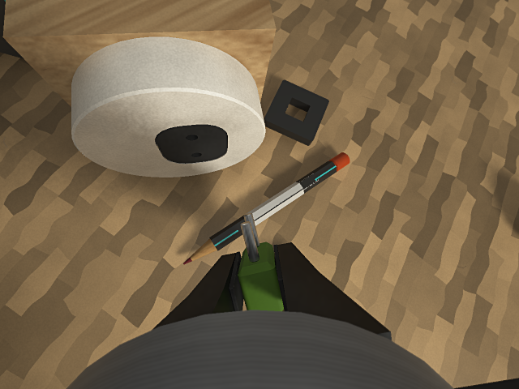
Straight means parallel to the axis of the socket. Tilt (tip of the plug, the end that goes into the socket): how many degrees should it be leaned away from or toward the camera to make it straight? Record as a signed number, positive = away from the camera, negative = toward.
19°
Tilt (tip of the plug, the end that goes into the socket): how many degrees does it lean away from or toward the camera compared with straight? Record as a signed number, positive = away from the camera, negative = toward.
-19°
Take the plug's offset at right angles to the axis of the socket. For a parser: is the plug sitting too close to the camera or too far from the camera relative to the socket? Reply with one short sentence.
It is too close to the camera.
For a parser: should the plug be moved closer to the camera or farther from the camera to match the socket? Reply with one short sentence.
It should be moved farther from the camera.
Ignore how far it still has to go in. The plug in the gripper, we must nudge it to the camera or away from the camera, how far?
Away from the camera, 3.3 mm.
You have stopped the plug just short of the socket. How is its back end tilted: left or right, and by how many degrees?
Right, 6°
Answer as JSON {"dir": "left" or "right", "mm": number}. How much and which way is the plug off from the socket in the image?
{"dir": "right", "mm": 18.9}
